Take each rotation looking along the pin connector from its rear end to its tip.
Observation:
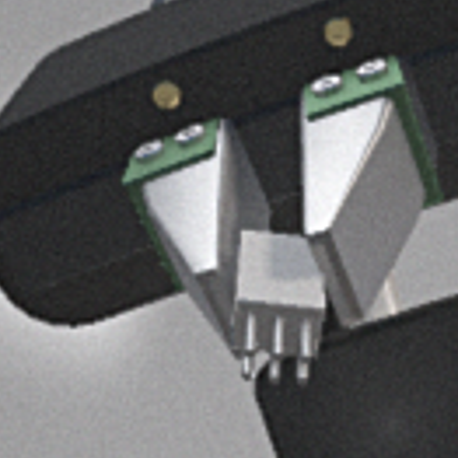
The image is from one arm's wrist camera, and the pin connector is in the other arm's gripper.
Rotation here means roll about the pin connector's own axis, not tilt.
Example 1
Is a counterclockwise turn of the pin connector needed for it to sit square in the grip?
no
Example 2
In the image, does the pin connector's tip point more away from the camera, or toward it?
toward
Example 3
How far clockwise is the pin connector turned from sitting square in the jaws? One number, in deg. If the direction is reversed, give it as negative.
-29
